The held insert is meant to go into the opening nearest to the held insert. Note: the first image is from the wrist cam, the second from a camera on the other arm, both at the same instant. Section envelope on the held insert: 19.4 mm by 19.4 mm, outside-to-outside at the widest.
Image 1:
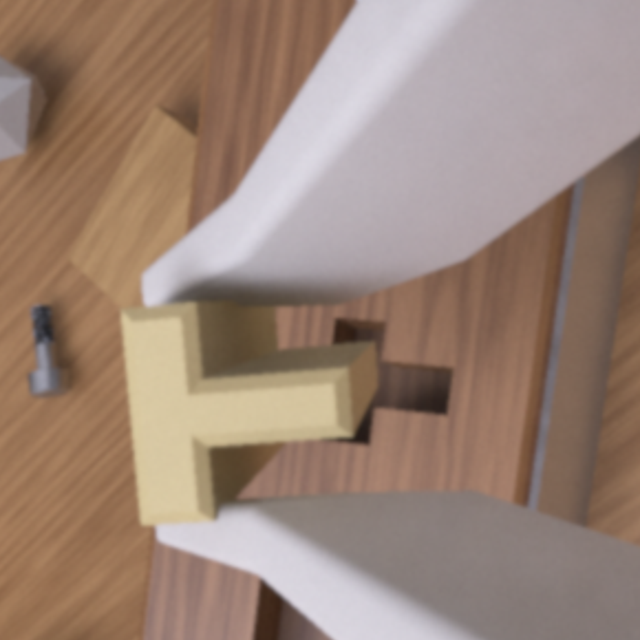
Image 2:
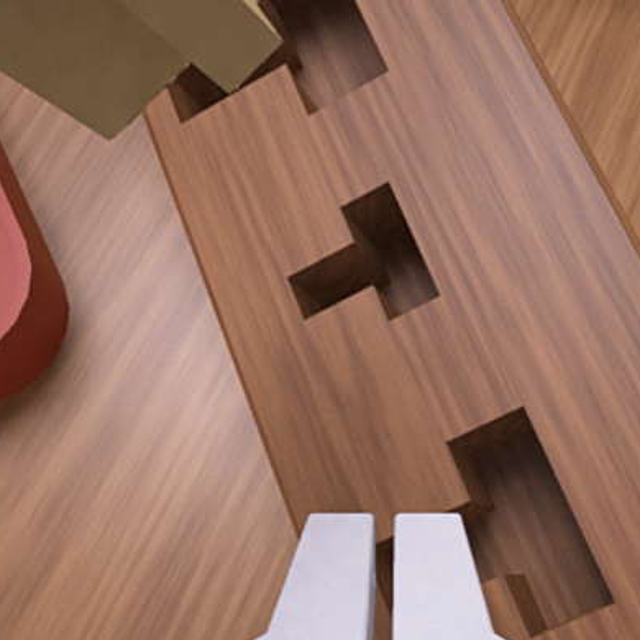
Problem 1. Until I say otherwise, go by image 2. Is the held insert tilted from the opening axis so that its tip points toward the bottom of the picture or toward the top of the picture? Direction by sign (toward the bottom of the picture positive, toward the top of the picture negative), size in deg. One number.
2
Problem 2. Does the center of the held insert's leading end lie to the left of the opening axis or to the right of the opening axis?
Right
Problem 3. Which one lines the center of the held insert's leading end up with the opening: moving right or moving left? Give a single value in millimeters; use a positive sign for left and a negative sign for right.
1
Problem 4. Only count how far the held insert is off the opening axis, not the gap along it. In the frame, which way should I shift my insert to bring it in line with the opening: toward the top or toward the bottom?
bottom
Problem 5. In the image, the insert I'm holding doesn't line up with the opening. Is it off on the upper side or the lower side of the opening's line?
upper
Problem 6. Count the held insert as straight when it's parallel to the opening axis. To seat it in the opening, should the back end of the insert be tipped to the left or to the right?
right
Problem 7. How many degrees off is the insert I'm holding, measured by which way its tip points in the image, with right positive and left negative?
10°
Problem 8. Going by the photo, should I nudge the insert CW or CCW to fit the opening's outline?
Nudge it 10° CW.
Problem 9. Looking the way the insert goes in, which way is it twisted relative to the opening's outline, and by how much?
Counterclockwise, 10°
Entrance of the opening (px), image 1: x=387, y=385
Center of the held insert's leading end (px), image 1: x=303, y=369
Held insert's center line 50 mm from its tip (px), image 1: x=255, y=400
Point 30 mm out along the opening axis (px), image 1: x=356, y=375
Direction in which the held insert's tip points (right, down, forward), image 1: [0.21, -0.17, 0.96]
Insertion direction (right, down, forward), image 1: [0.34, -0.05, 0.94]
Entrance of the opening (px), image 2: x=353, y=268
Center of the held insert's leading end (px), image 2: x=175, y=60
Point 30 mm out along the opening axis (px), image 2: x=276, y=191
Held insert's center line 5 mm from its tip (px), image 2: x=139, y=30
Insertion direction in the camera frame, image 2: [0.27, 0.18, 0.94]
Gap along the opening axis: 57 mm
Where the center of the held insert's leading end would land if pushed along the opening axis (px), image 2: x=362, y=258
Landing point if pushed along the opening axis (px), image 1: x=376, y=388
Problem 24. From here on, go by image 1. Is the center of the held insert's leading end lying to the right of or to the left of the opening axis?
Left
